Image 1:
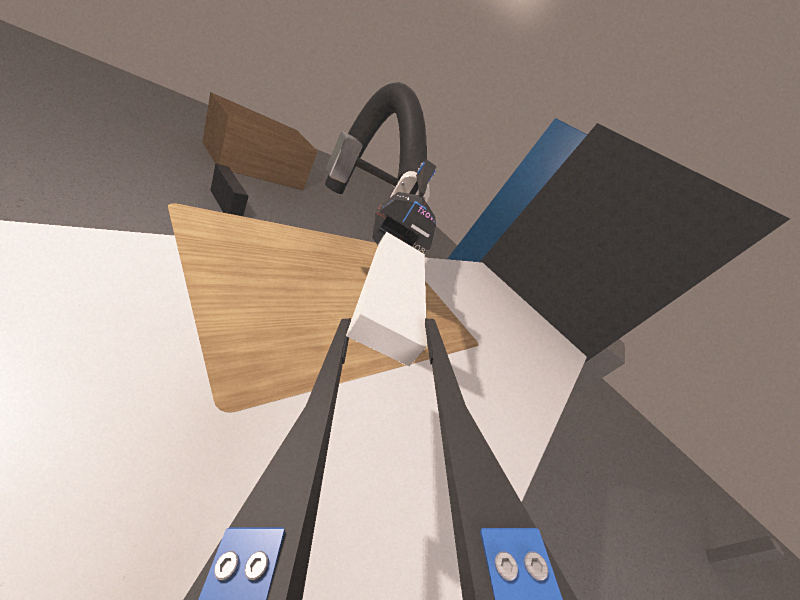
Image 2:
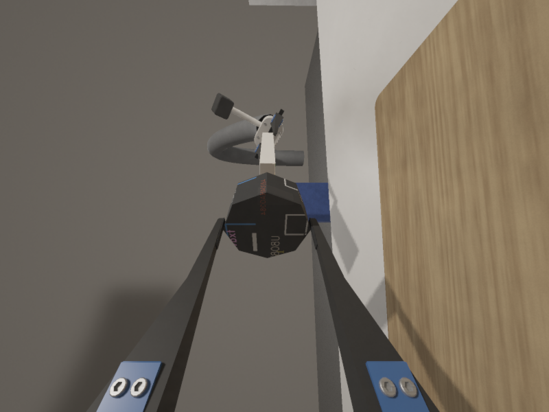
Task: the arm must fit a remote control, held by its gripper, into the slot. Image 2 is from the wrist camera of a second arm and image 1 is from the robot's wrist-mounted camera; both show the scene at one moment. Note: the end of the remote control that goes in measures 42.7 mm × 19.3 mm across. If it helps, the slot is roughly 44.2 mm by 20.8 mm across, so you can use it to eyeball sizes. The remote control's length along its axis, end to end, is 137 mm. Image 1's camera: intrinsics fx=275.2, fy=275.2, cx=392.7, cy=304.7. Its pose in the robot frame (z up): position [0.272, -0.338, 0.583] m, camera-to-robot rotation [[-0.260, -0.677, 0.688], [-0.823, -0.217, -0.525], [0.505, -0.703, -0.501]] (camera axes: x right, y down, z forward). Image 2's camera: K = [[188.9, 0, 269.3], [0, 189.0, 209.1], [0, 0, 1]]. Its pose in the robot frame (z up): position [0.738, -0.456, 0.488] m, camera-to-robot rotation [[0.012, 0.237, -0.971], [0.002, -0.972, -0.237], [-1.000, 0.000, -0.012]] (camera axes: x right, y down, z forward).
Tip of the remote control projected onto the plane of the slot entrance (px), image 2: [266, 206]
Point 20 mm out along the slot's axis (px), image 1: [397, 239]
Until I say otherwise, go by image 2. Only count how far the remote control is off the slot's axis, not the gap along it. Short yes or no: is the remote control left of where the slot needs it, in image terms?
Yes
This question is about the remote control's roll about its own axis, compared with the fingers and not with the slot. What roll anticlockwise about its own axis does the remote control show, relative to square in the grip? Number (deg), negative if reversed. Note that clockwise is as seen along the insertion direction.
-30
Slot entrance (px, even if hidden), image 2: [272, 203]
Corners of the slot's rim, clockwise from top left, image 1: [387, 216], [419, 236], [409, 250], [378, 231]
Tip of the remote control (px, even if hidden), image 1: [400, 251]
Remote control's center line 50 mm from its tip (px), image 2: [267, 163]
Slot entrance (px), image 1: [398, 233]
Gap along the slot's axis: 59.9 mm
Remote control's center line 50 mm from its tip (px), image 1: [397, 273]
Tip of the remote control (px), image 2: [267, 178]
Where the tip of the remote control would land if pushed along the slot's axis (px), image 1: [404, 231]
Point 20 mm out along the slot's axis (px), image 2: [272, 192]
